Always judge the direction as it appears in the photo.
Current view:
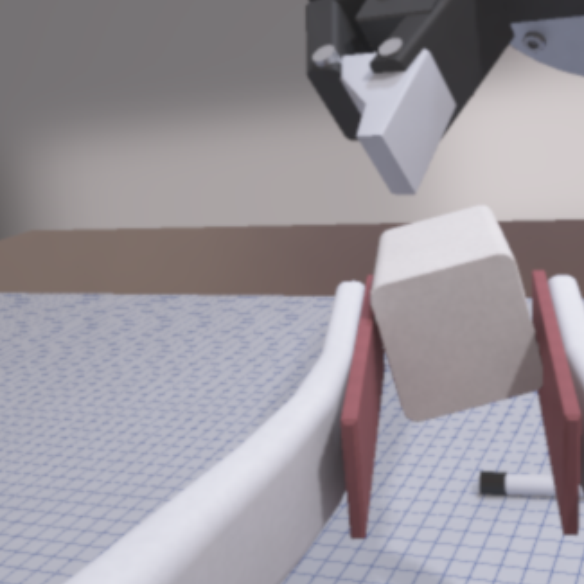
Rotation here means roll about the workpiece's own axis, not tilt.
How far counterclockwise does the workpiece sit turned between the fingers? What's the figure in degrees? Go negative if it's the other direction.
13
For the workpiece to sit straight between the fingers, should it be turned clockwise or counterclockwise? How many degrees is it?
13° clockwise
